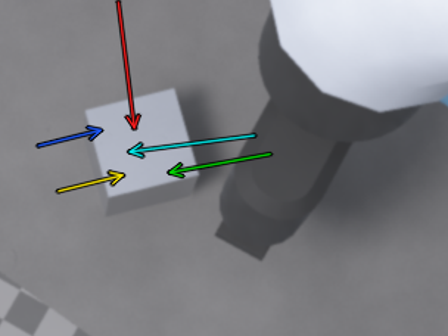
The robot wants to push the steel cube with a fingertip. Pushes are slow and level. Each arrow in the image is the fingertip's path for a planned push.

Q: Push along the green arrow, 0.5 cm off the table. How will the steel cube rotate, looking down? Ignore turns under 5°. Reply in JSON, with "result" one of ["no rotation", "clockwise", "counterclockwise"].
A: {"result": "clockwise"}
